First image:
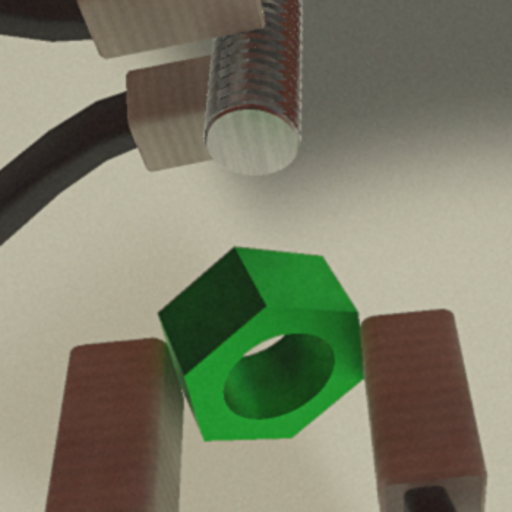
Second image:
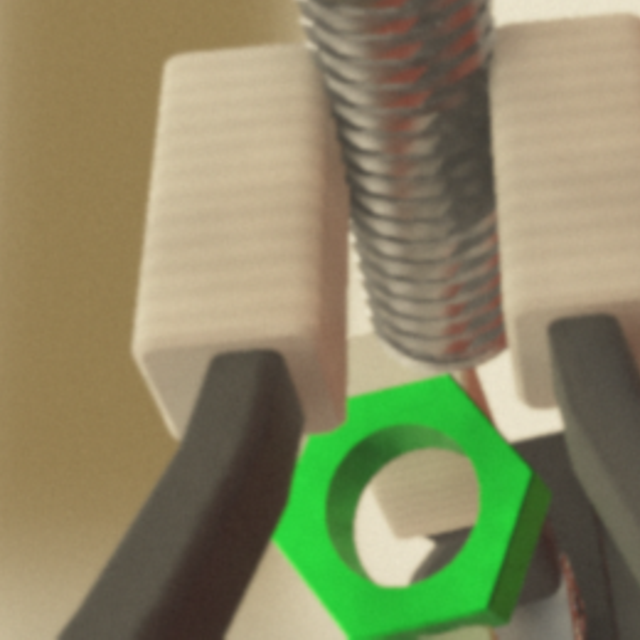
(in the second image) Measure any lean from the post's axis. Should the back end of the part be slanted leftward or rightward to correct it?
It should be slanted leftward.

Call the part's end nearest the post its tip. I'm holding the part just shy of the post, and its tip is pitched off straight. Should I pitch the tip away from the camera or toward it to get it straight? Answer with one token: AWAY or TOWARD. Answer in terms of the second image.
AWAY

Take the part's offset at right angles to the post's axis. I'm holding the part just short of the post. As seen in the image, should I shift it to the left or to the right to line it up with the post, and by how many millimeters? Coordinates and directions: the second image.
To the right, 6.6 mm

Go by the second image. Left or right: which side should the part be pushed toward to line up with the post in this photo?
right

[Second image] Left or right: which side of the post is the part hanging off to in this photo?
left
